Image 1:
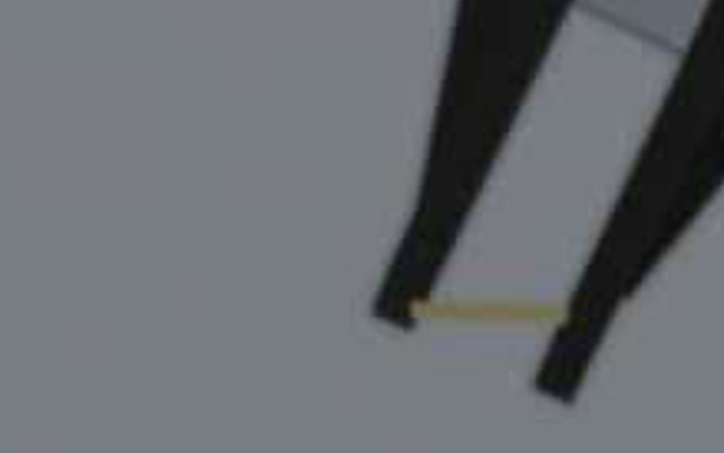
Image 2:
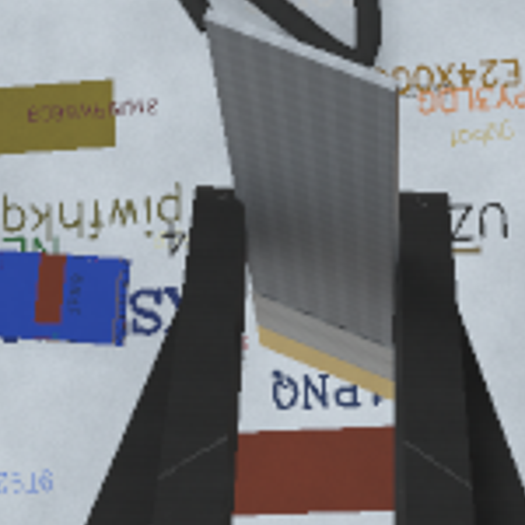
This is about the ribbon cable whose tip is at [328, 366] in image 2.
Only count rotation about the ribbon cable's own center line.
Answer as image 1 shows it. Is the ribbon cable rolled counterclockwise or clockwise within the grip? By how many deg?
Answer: Counterclockwise, 22.4°
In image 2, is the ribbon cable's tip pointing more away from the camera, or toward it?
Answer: Away
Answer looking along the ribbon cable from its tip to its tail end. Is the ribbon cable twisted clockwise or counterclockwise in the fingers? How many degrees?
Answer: Counterclockwise, 22.4°
